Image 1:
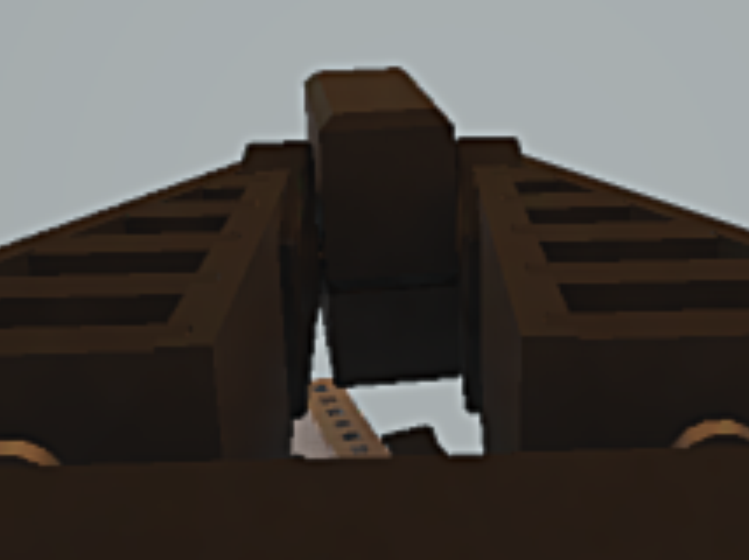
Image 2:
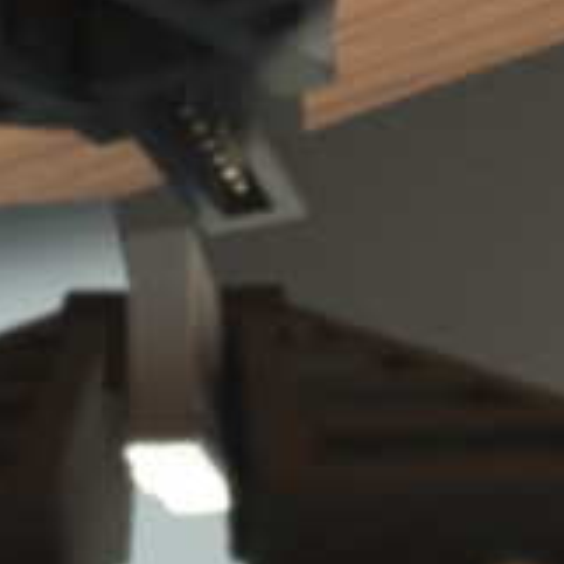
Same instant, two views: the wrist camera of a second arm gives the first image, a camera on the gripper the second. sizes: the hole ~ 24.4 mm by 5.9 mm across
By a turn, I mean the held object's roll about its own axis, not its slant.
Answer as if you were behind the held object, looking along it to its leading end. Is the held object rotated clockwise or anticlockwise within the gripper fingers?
anticlockwise
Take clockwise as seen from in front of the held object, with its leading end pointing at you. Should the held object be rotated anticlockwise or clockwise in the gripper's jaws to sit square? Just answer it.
anticlockwise
